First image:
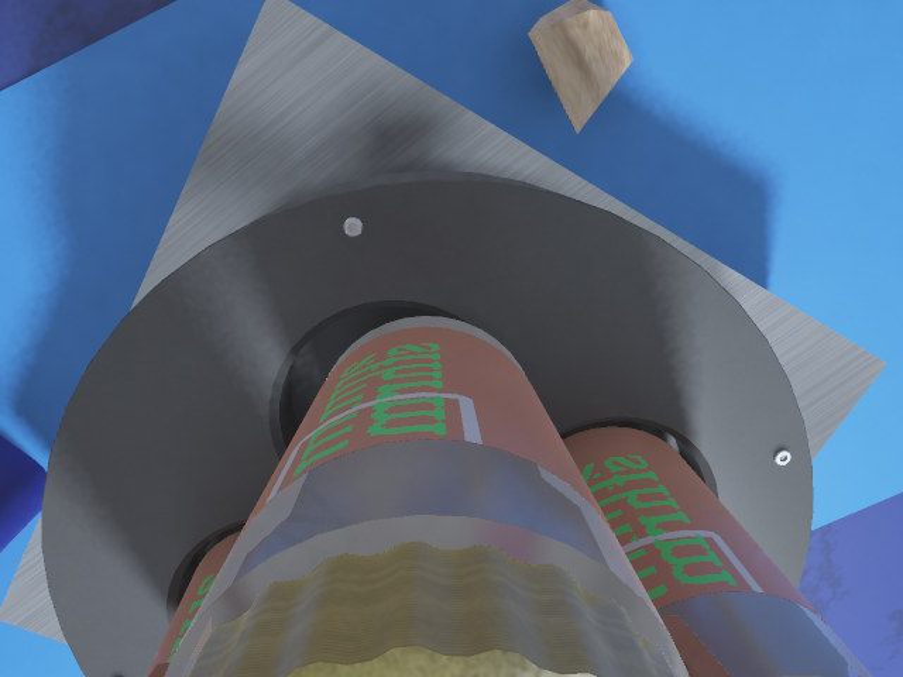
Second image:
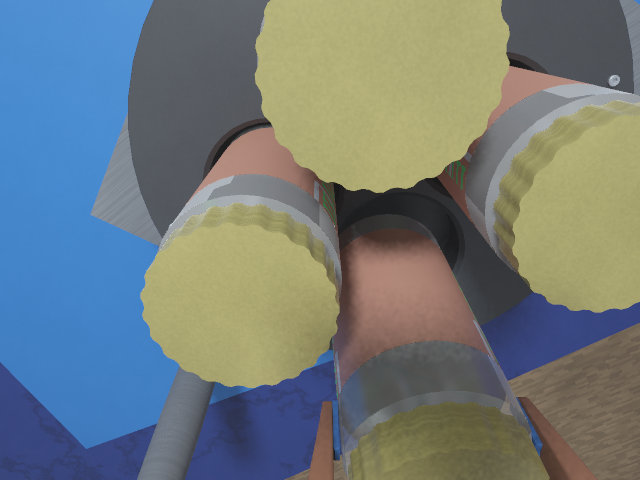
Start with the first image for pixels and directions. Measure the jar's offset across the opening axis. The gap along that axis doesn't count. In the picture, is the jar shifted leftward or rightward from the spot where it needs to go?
It's shifted rightward.

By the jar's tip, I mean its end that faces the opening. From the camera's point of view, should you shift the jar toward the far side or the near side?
The far side

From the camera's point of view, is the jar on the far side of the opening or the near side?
The near side

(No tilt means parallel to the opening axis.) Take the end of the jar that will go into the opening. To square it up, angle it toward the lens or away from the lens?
Toward the lens

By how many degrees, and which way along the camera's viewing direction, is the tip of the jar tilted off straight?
5° away from the camera

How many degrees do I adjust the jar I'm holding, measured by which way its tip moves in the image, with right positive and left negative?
-2°

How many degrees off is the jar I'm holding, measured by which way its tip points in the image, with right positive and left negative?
2°

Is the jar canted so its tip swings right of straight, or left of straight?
Right
